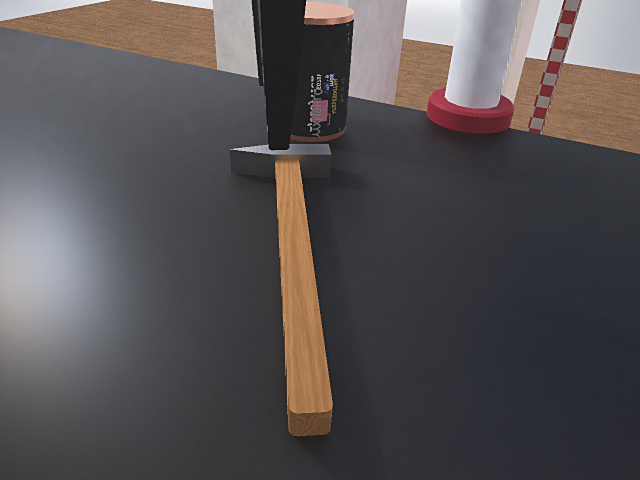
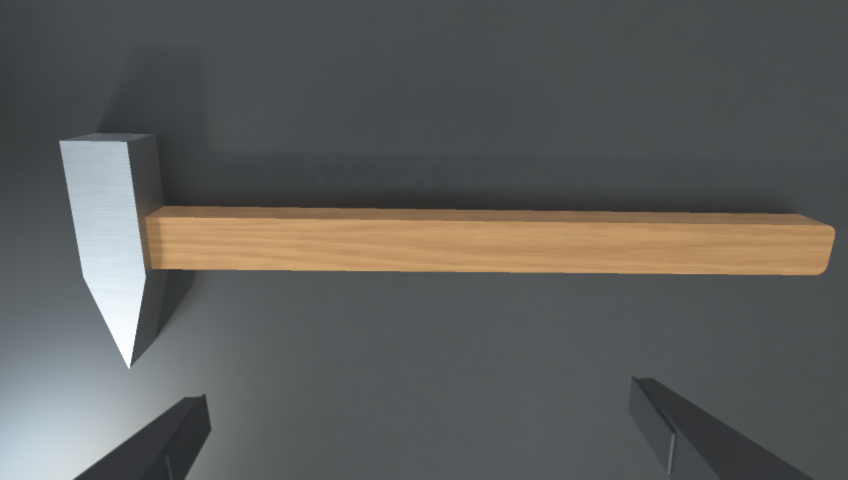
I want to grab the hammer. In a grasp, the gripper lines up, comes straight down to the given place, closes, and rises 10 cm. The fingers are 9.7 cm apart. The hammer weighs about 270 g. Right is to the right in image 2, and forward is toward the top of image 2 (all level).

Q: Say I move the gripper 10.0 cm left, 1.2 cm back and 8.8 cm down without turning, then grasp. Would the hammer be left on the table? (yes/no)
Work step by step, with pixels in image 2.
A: Open fingertips: [28, 306] and [281, 296]
Their height above the table: 0.3 cm
Way in: clear.
The fingers overlap it by 1.8 cm from their tips.
Width at the pads: 1.3 cm
Once gripped, the pads press on it about 15° from head-on.
Weight: about 270 g
Center of mass: [186, 232], 3.7 cm horizontally from the middle of where it's gripped
The pads can hold that.
Answer: no

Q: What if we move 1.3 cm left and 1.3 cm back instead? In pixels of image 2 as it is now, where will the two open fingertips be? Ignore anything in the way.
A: [161, 459] and [571, 441]

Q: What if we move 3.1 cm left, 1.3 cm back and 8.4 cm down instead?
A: [206, 308] and [461, 299]

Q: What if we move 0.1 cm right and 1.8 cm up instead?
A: [181, 466] and [668, 445]
